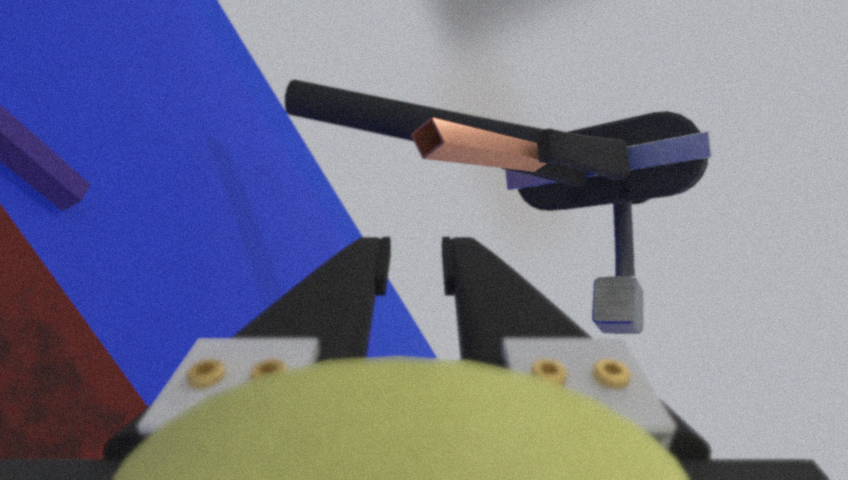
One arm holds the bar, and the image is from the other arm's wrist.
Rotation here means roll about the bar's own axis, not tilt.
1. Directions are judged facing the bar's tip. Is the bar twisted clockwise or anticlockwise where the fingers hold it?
anticlockwise
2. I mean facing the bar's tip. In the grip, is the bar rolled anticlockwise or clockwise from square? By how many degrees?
22.2° anticlockwise
